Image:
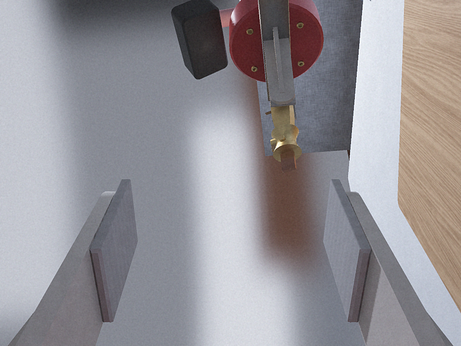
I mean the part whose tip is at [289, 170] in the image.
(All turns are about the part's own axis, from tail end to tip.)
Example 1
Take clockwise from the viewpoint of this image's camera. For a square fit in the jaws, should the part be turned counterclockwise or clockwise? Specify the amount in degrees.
20 degrees clockwise

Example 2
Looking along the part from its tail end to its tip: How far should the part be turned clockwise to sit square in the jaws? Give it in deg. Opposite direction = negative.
-20
